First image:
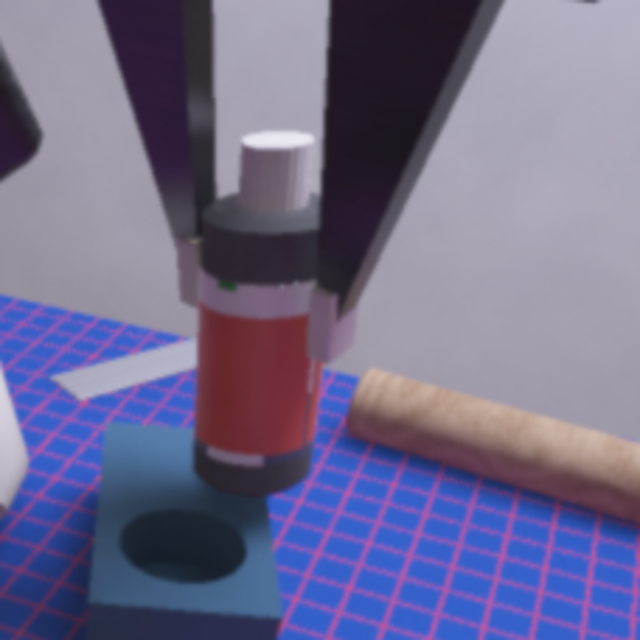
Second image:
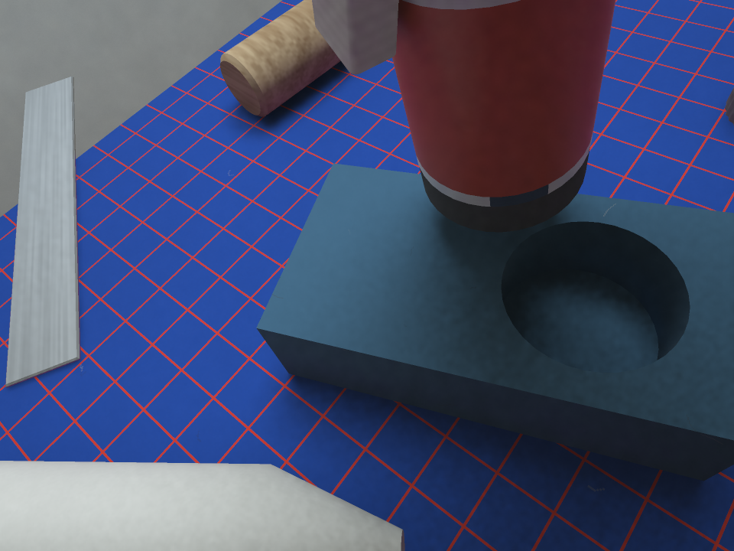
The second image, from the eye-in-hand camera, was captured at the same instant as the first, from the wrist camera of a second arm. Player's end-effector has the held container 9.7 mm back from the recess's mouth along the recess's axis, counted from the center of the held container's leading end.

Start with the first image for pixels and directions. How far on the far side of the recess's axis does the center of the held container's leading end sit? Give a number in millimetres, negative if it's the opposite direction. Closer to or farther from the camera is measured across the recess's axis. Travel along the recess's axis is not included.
21
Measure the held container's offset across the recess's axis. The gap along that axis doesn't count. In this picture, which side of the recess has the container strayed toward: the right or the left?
It has strayed toward the right.
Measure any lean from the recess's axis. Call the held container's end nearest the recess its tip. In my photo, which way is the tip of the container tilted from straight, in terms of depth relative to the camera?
Toward the camera
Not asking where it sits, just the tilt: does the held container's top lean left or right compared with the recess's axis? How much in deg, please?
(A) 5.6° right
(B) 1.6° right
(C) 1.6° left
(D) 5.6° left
D
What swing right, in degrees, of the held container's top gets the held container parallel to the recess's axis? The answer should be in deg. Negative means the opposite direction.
5.6
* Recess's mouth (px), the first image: (182,544)
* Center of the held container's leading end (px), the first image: (250,472)
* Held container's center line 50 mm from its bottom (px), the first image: (267,262)
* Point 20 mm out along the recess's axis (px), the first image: (193,472)
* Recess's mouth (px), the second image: (591,290)
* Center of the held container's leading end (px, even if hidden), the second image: (501,173)
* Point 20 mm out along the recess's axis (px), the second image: (621,216)
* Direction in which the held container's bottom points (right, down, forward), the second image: [0.25, 0.48, 0.84]
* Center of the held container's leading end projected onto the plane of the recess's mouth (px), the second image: (498,207)
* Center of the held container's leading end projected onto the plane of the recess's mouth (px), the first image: (243,506)
